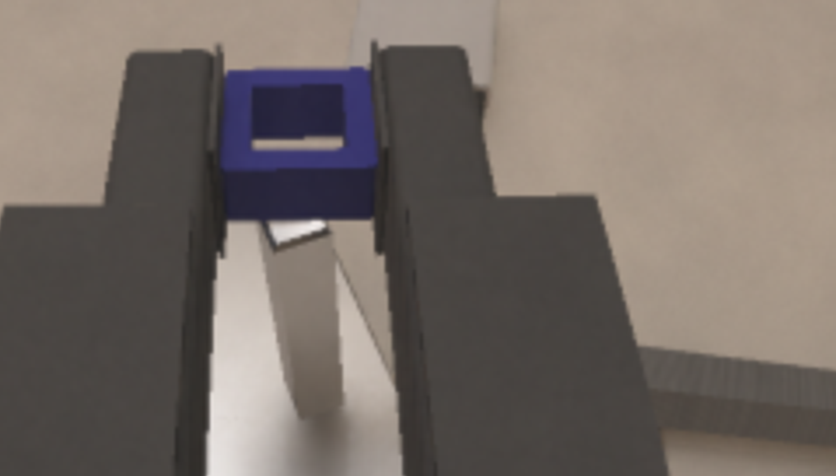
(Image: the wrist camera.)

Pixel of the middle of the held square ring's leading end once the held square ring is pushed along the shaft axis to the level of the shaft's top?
(300, 185)

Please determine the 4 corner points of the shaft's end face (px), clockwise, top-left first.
(260, 204), (307, 188), (325, 227), (276, 243)

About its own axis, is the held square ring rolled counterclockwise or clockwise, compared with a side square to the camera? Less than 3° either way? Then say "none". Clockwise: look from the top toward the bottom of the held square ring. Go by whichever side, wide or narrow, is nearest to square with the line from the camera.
none

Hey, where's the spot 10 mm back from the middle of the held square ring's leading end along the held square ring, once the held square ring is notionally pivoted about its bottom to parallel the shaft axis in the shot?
(294, 127)

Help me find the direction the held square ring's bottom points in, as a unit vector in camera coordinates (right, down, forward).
[0.01, 0.73, 0.68]

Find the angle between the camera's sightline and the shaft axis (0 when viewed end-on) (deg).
34°

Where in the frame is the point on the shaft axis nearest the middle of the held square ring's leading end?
(290, 200)

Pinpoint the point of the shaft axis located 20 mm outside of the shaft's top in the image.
(282, 130)

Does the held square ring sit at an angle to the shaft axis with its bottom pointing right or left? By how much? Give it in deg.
left, 4°

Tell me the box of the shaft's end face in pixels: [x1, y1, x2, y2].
[260, 188, 325, 243]

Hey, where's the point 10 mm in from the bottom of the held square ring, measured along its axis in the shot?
(297, 119)

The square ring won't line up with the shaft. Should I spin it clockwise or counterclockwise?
Spin it 19° counterclockwise.

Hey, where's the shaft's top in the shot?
(292, 215)

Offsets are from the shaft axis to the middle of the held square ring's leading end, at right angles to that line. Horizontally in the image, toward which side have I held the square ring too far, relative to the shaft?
The right.

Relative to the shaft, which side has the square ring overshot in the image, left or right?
Right

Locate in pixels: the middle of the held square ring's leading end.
(298, 170)

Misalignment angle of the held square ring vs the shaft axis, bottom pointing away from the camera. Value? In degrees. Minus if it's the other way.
-8

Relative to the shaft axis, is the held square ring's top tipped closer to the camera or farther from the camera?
farther

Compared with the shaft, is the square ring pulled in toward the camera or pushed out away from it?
Pushed out

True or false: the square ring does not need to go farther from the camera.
True

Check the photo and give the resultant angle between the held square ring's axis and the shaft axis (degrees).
9°
